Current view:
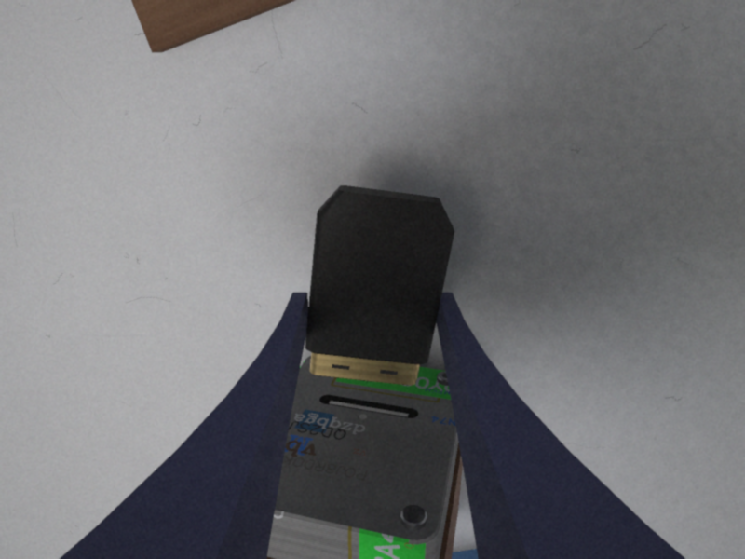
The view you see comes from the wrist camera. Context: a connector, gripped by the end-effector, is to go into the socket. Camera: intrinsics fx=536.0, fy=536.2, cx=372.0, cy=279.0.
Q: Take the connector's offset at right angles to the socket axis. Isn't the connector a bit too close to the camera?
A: Yes
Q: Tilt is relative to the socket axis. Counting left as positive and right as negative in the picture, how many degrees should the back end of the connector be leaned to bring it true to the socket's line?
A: 7°
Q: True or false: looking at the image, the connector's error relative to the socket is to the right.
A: False
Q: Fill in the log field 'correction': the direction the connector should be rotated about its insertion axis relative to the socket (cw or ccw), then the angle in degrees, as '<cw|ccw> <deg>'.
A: cw 15
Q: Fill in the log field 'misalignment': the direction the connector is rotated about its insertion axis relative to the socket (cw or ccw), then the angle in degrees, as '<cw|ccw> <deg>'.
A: ccw 15
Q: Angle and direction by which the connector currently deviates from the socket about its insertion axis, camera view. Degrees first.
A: 15° counterclockwise
